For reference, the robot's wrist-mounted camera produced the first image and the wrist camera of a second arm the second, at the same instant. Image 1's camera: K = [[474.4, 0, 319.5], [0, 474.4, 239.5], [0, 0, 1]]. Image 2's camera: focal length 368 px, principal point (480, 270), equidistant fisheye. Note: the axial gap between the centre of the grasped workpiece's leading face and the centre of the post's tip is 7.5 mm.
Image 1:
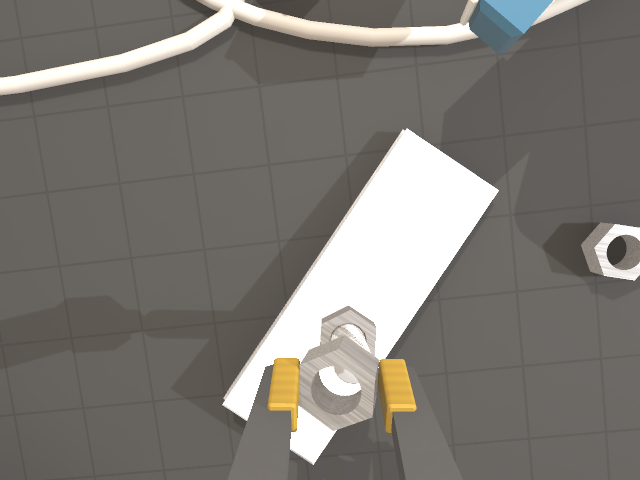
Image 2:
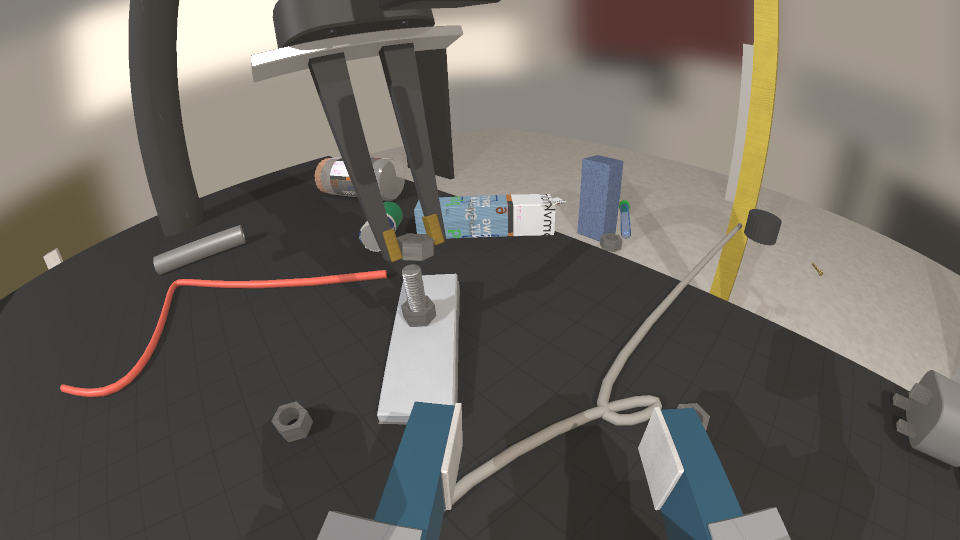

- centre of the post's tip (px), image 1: (353, 364)
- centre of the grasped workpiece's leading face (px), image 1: (342, 373)
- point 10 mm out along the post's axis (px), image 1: (356, 377)
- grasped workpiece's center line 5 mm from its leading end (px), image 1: (338, 383)
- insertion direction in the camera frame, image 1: [0.00, -0.03, 1.00]
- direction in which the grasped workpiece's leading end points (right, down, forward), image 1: [0.21, -0.16, 0.96]
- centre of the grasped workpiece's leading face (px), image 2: (414, 255)
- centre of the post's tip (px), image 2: (411, 269)
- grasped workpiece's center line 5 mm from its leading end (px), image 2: (414, 245)
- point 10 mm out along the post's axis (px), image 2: (408, 252)
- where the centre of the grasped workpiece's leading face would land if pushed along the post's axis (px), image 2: (416, 267)
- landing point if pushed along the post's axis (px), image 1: (341, 363)
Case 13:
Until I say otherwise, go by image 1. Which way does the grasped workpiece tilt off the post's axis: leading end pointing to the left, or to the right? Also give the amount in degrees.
right, 14°
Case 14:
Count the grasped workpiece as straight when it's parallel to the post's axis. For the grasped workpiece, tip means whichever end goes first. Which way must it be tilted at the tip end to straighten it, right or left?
left
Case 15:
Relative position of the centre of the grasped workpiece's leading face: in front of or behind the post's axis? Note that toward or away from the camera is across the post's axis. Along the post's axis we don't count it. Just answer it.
in front
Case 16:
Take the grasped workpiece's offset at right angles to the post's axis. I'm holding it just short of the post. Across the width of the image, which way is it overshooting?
To the left.
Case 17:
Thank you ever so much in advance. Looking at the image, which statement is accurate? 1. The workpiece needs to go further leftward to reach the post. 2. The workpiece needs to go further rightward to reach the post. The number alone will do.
2
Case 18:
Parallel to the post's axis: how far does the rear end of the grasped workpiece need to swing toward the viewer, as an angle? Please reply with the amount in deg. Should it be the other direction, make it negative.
5
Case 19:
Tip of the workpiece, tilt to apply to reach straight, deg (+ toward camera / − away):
-5°
